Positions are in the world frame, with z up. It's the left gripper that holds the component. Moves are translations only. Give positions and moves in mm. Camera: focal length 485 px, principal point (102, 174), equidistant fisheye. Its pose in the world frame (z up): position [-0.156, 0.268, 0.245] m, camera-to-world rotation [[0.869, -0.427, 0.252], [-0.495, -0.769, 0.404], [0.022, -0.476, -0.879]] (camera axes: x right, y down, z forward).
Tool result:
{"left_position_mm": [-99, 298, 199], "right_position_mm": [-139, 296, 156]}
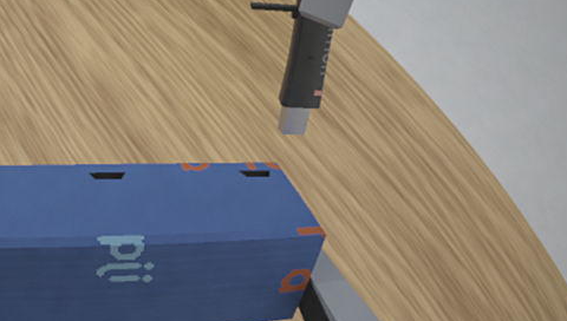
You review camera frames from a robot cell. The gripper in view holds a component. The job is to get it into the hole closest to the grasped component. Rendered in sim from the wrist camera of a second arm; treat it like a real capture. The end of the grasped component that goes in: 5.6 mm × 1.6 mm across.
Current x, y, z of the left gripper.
[-99, 298, 199]

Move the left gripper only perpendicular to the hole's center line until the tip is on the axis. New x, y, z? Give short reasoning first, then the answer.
Now at [-99, 298, 199]
Move by [-5, 3, 0]
x: -99 - 5 = -104
y: 298 + 3 = 301
z: 199 + 0 = 199
=> [-104, 301, 199]
